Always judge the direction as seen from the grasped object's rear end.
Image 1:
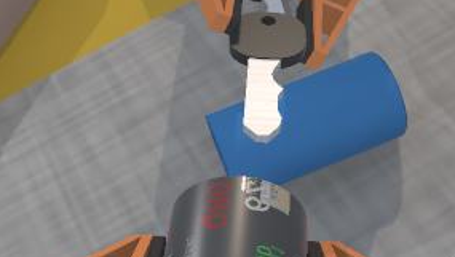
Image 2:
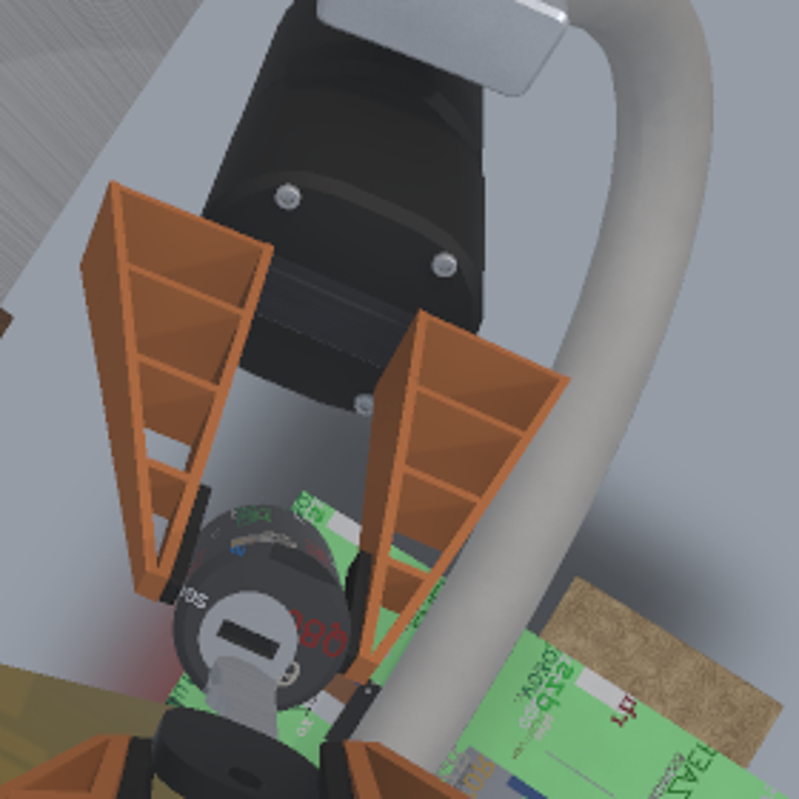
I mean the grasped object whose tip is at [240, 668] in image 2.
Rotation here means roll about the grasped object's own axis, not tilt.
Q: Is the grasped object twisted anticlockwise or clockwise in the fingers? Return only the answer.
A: clockwise
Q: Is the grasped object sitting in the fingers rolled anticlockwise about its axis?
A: no
